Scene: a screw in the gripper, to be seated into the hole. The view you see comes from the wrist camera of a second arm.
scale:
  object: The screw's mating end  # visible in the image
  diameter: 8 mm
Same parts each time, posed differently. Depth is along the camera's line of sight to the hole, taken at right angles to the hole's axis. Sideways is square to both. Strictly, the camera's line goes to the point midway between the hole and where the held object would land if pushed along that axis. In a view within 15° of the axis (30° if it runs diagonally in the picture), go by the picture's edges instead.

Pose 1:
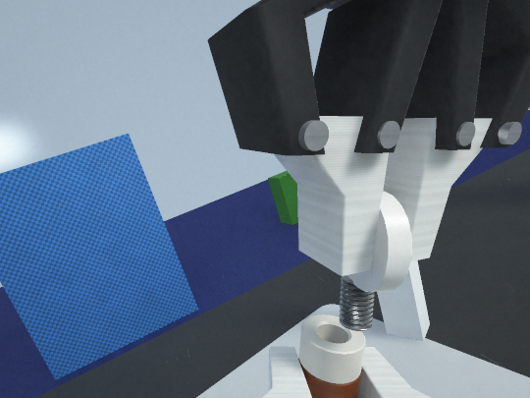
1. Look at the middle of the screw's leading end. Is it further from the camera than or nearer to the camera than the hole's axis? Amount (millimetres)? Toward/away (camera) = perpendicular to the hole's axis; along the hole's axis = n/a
Nearer, 5.3 mm
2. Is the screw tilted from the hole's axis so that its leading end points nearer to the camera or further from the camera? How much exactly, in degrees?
Nearer, 4.1°
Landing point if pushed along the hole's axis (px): (351, 348)

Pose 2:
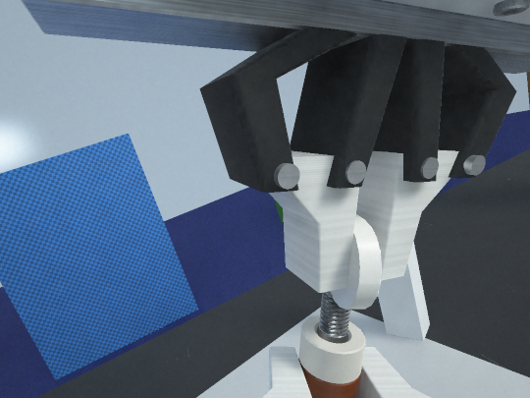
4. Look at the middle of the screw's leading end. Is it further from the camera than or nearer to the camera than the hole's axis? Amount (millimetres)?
0.0 mm
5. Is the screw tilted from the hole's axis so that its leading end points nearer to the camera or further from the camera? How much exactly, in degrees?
0.0°
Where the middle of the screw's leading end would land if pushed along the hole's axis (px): (332, 331)

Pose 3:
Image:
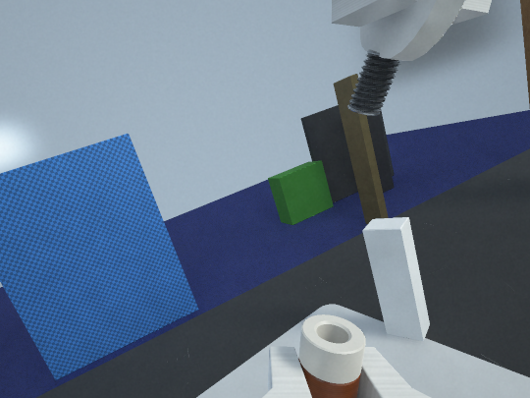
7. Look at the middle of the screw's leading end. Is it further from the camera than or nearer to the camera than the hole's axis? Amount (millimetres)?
Further, 6.6 mm
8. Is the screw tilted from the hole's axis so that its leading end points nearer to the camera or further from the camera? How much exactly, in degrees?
Further, 15.9°
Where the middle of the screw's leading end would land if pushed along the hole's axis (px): (336, 319)

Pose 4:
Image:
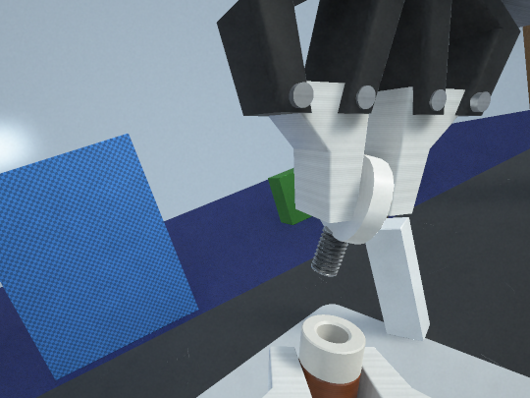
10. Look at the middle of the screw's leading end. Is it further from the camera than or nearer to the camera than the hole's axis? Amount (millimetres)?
Further, 7.0 mm
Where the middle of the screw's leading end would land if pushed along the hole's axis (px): (318, 314)

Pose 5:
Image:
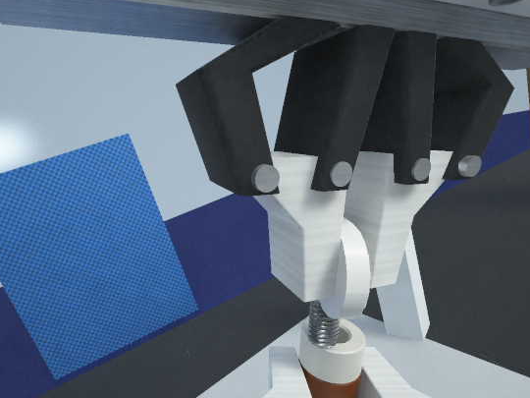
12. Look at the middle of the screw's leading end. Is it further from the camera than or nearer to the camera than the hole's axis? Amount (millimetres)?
Nearer, 5.6 mm
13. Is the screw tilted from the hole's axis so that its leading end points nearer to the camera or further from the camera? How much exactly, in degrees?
0.0°
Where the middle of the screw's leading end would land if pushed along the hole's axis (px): (321, 341)

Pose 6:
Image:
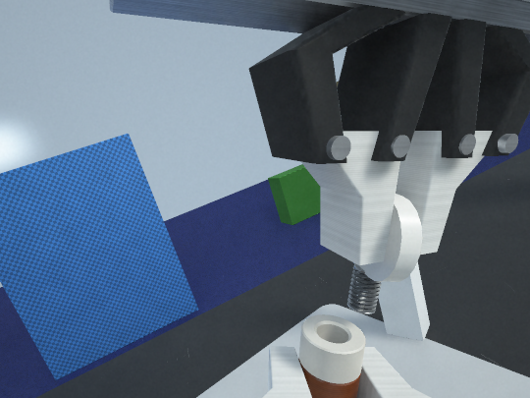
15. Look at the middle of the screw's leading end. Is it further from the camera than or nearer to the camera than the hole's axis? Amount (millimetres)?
Further, 7.8 mm
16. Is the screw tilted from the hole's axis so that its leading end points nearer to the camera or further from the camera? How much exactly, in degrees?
Nearer, 2.1°
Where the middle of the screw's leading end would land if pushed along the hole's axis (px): (358, 322)

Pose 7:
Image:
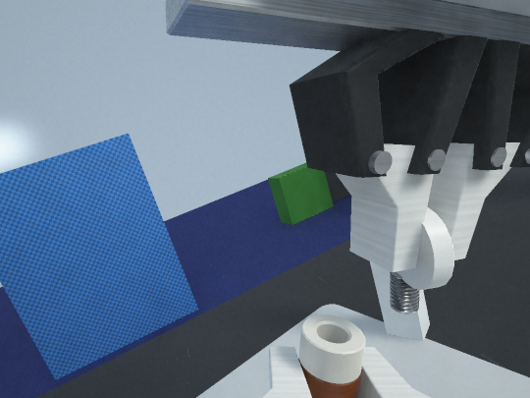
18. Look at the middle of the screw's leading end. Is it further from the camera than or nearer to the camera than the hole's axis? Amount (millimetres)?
Further, 20.1 mm
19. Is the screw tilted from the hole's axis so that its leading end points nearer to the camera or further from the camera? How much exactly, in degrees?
Further, 8.6°
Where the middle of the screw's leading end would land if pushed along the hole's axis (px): (402, 313)

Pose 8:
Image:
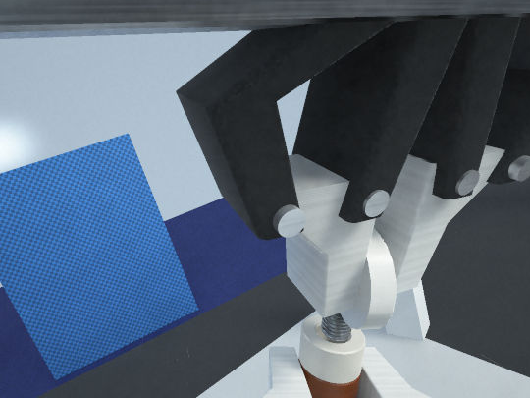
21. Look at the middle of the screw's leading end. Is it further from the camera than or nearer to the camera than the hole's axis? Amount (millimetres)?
Nearer, 2.7 mm
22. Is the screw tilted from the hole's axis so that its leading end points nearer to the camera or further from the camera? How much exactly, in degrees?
Further, 13.2°
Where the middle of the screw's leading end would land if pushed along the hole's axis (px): (334, 337)
